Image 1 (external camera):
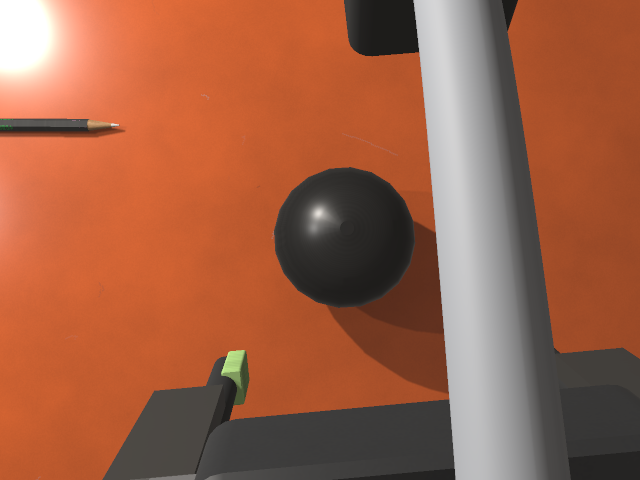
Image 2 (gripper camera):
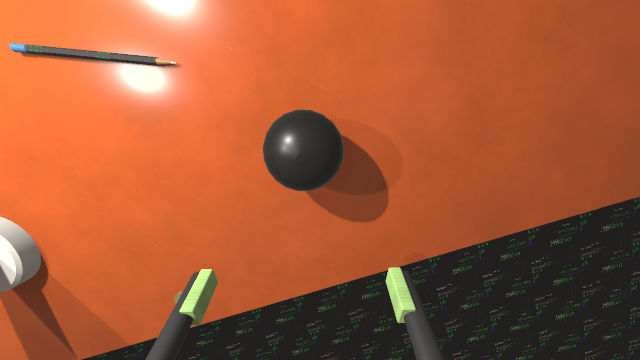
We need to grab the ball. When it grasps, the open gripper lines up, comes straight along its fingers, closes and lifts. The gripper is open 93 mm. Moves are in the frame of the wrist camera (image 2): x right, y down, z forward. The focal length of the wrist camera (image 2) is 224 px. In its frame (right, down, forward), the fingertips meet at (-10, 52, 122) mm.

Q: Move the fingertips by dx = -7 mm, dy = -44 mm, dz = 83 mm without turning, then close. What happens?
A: A finger catches its edge, and pushes it aside.
